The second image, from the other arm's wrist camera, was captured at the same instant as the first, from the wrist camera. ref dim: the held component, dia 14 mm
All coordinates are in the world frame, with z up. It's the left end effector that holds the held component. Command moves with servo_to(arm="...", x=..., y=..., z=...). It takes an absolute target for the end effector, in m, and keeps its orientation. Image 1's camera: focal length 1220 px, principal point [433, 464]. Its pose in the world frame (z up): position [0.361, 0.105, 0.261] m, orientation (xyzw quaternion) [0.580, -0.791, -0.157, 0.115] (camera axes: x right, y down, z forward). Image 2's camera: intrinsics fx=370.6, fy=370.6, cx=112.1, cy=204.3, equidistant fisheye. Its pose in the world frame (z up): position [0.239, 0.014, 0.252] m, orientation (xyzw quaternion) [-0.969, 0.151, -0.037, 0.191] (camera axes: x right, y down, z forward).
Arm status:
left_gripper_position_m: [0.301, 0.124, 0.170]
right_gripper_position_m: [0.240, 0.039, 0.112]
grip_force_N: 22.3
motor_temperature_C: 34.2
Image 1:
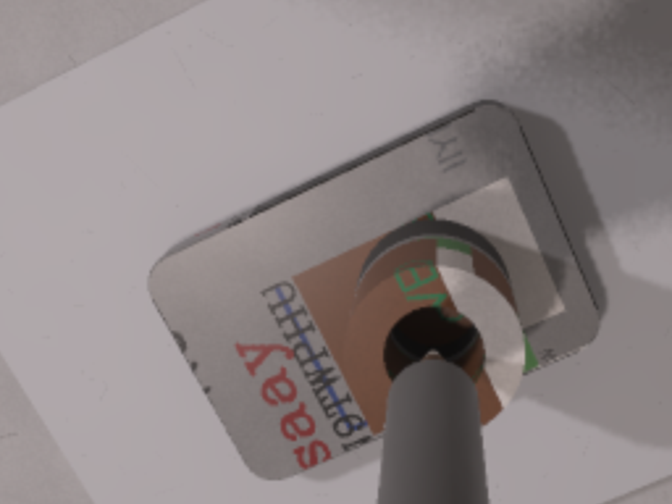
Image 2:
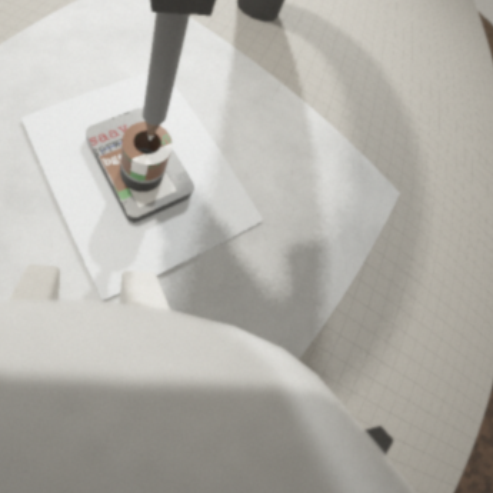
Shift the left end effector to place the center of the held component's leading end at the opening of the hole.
servo_to(arm="left", x=0.300, y=0.124, z=0.167)
